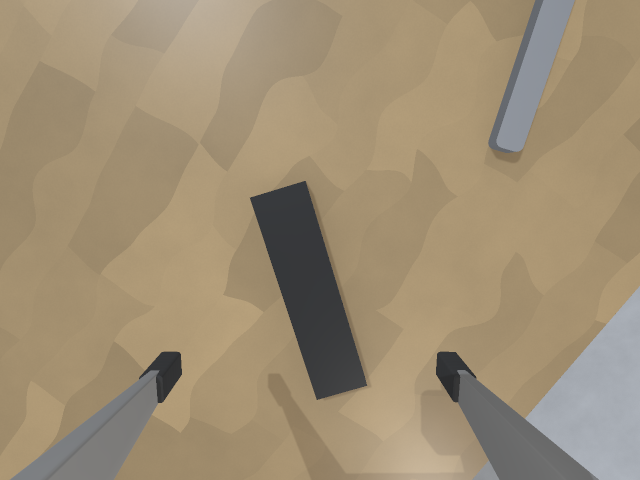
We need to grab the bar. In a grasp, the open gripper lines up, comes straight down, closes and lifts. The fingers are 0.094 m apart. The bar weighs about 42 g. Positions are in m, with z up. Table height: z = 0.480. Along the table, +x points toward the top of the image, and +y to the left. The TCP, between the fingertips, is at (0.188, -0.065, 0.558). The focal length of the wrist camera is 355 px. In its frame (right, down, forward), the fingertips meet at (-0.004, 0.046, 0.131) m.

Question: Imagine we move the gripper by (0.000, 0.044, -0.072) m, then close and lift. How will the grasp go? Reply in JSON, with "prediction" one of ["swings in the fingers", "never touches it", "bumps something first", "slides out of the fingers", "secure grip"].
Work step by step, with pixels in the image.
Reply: Open fingertips: (151, 299) and (316, 299)
Their height above the table: 0.005 m
Way in: a finger hits the bar at (319, 311).
Answer: {"prediction": "bumps something first"}
